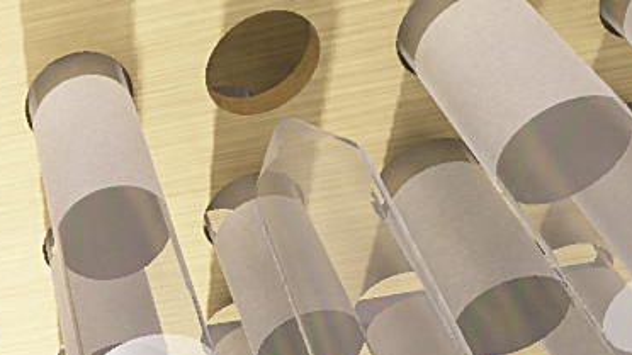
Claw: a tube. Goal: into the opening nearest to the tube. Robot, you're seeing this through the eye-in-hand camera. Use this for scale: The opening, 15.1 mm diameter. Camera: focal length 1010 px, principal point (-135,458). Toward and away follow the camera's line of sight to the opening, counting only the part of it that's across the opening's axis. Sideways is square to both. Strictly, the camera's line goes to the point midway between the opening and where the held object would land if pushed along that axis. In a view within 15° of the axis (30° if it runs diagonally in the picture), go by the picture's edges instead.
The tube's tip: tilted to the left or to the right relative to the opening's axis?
right
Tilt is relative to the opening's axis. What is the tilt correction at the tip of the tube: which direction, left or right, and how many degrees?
Left, 2°
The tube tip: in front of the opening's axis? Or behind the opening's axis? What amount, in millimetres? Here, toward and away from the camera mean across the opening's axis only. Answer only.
2.4 mm behind
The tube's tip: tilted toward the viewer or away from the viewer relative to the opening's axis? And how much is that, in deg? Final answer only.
1° toward
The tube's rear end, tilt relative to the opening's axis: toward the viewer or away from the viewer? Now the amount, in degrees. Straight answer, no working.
1° away
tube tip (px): (287,129)
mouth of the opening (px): (262,64)
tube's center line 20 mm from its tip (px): (329,225)
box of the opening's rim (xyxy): [205, 10, 320, 115]
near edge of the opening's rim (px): (240,21)
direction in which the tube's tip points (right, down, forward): [0.02, -0.77, 0.64]
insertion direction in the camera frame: [0.01, -0.75, 0.66]
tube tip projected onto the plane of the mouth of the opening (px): (262,81)
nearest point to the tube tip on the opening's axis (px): (287,113)
